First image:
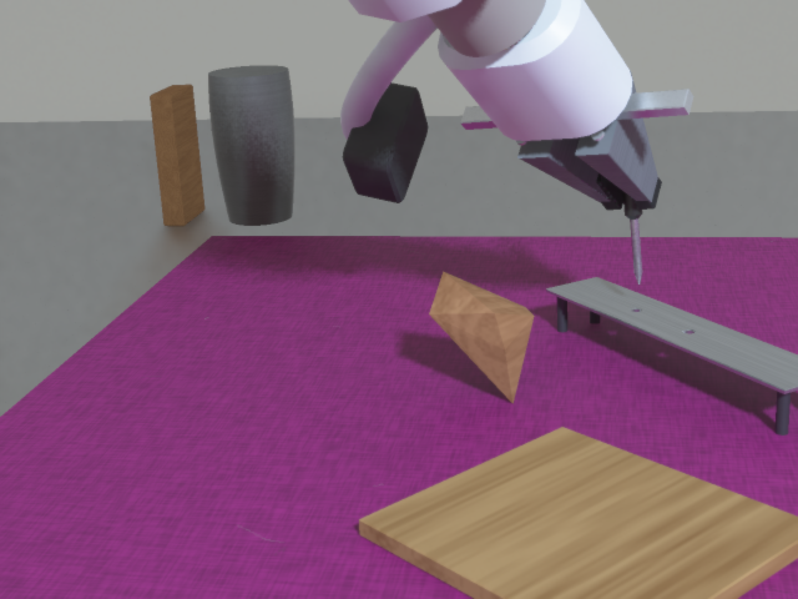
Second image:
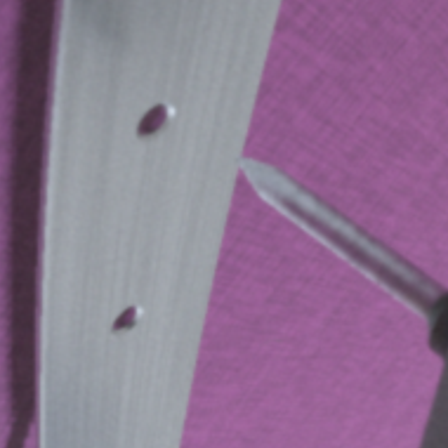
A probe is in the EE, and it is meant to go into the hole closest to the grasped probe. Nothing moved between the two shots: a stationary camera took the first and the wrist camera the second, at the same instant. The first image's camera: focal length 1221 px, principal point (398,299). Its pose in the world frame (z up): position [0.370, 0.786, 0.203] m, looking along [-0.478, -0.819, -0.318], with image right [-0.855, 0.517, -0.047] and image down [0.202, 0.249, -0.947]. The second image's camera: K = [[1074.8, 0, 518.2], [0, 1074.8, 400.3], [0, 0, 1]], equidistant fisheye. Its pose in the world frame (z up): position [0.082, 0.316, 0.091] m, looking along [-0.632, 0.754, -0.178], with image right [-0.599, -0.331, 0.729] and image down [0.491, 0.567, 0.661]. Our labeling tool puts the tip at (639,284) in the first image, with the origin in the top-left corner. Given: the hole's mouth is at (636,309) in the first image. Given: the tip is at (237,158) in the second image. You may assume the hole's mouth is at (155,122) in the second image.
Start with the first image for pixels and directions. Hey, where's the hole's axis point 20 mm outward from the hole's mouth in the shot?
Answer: (636,266)

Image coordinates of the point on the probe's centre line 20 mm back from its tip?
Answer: (635,240)

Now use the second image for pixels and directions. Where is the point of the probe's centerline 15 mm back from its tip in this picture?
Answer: (333,228)

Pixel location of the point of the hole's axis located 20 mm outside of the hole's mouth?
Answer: (270,230)

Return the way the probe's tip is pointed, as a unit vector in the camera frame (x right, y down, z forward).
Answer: [-0.77, -0.58, 0.28]

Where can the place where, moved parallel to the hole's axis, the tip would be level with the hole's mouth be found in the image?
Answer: (177,103)

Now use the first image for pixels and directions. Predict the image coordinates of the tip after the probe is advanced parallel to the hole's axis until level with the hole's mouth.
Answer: (638,307)

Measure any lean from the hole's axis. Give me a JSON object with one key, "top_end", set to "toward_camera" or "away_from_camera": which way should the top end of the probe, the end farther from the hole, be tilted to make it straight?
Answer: {"top_end": "toward_camera"}

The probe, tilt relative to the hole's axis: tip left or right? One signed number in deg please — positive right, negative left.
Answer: 5

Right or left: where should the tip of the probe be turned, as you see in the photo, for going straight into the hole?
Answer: left

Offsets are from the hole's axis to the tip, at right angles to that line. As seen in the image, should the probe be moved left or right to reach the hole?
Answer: Left

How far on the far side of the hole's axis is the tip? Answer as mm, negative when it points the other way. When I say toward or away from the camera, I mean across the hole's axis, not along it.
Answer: 3.1

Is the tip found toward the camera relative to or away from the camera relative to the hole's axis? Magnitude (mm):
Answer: Away, 3.1 mm
